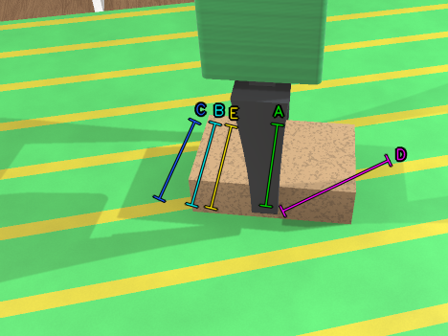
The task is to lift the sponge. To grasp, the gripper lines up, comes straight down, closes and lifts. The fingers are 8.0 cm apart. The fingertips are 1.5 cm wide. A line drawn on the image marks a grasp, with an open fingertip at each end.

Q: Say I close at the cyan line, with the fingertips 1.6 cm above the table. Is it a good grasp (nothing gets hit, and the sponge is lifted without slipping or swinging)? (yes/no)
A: yes
